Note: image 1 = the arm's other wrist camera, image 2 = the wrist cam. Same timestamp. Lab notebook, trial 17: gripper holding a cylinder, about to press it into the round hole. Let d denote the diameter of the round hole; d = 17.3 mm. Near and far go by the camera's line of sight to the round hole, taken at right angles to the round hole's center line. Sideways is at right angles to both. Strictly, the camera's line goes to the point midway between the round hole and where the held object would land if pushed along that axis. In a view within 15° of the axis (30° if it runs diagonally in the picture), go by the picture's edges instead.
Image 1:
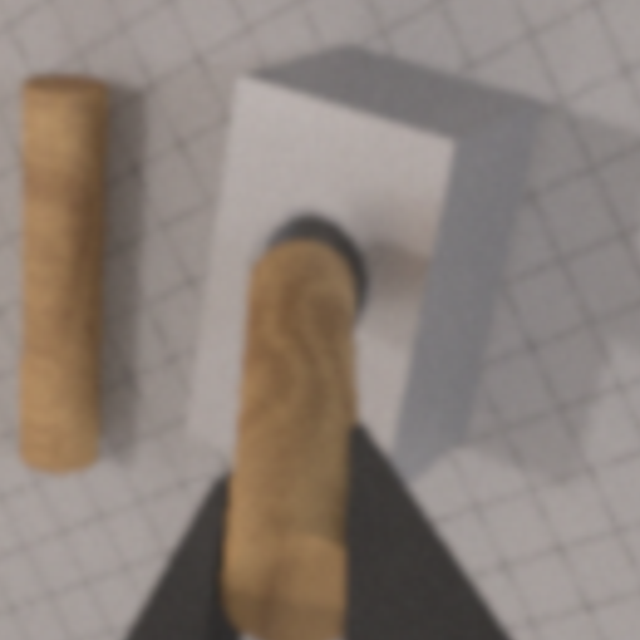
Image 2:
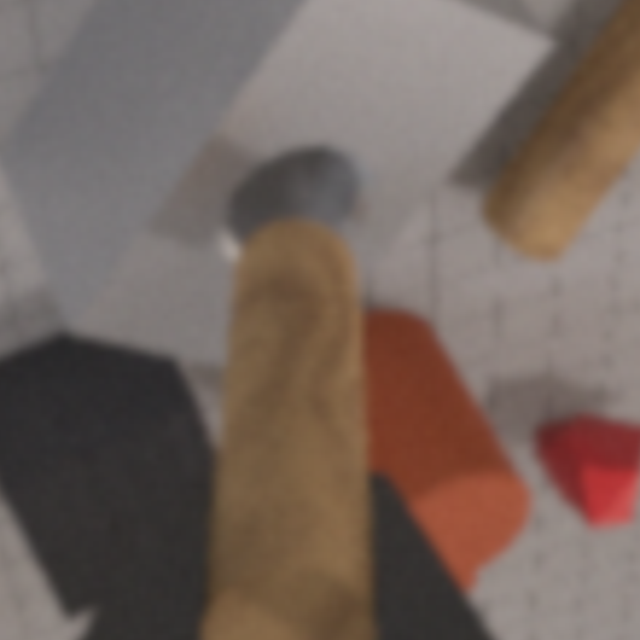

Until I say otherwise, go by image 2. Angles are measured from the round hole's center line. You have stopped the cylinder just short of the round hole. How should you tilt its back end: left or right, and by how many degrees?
Right, 12°

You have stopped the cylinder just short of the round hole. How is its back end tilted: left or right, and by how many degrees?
Left, 12°

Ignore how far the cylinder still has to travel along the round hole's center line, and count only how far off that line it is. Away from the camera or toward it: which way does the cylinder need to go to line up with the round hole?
away

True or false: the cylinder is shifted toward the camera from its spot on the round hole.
True

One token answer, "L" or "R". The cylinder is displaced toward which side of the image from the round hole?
L

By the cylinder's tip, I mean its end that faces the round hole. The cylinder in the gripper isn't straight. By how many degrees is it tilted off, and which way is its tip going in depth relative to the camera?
27°, tip away from the camera

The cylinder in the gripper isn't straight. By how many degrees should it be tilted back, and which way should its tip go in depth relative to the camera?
27°, tip toward the camera
